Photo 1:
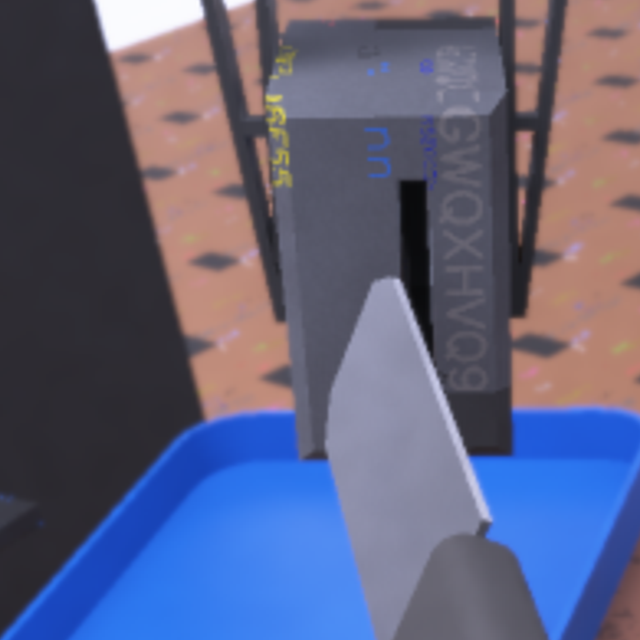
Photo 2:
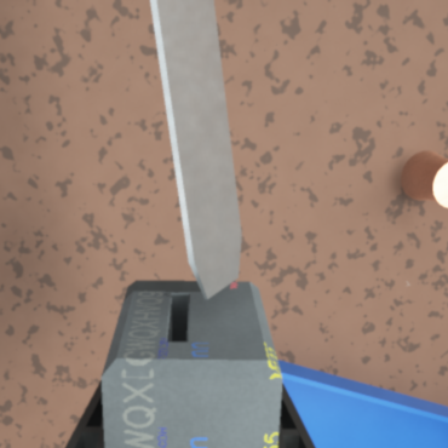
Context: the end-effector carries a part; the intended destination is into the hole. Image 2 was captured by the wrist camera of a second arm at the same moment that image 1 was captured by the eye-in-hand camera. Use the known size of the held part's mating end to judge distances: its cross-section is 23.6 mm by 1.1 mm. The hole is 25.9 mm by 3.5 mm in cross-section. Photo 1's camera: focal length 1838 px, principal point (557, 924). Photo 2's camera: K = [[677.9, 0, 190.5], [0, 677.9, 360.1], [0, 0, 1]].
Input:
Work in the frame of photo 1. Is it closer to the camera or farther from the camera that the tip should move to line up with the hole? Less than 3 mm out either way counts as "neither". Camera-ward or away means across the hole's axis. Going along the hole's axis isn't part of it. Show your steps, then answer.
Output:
Photo 1: tip at (353, 338), hole at (417, 286)
Photo 2: tip at (222, 288), hole at (178, 315)
Let g be the gap along the axis, d the offset away from photo 1's camera, and s the offset to the right in photo 1
s ≈ -7.8 mm
In photo 1 it looks 6.7 mm out along the axis: 0.3 g + 0.95 d + 0.05 s = 6.7
In photo 2 it looks 5.4 mm out along the axis: 0.94 g + 0.35 d + 0.05 s = 5.4
Solving: g = 3.8 mm, d = 6.3 mm
Final answer: Closer
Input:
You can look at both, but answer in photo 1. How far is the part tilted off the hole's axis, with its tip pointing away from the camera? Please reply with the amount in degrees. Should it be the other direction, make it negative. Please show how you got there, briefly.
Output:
Tip at (353, 338)
50 mm back along its center line: (412, 528)
If it were straight, that would be at (338, 495)
The difference has a component of 29.5 px farther from the camera
At about 8.67 px/mm, that's 29.5 / 8.67 = 3.4 mm
Its rear end leans asin(3.4 / 50) = 4° that way, so its tip points closer to the camera
Final answer: -4
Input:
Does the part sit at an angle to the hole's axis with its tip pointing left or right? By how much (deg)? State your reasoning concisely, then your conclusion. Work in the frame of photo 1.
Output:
Tip at (353, 338)
50 mm back along its center line: (412, 528)
If it were straight, that would be at (338, 495)
The difference has a component of 75.6 px right
At about 9.31 px/mm, that's 75.6 / 9.31 = 8.1 mm
Its rear end leans asin(8.1 / 50) = 9° that way, so its tip points left
Final answer: Left, 9°
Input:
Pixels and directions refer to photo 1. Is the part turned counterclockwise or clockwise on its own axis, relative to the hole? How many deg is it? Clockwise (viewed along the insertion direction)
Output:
Clockwise, 25°
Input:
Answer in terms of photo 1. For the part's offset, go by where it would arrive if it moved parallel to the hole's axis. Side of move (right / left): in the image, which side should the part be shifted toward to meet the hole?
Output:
Right
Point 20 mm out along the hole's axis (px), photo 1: (416, 338)
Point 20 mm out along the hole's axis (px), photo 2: (179, 210)
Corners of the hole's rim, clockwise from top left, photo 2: (171, 293), (188, 293), (187, 341), (167, 341)
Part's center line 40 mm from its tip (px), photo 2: (193, 69)
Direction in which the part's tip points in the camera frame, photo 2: [0.14, 0.93, 0.33]
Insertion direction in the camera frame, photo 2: [-0.01, 0.91, 0.41]
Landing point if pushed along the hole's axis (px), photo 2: (221, 306)
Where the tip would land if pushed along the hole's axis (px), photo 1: (354, 328)
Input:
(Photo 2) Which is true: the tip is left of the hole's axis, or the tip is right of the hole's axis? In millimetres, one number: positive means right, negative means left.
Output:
8.4
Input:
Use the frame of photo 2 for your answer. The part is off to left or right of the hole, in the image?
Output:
Right
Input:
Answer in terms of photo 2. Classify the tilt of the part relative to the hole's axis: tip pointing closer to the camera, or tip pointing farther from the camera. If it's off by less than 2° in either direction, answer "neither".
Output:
Closer
